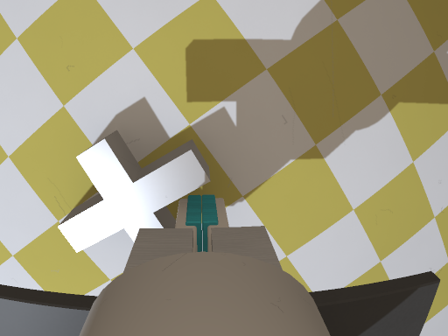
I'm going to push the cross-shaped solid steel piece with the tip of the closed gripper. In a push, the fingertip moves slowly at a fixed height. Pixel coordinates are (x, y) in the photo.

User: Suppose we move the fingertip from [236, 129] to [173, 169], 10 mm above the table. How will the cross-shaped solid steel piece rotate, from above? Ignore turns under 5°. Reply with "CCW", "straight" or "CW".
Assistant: straight
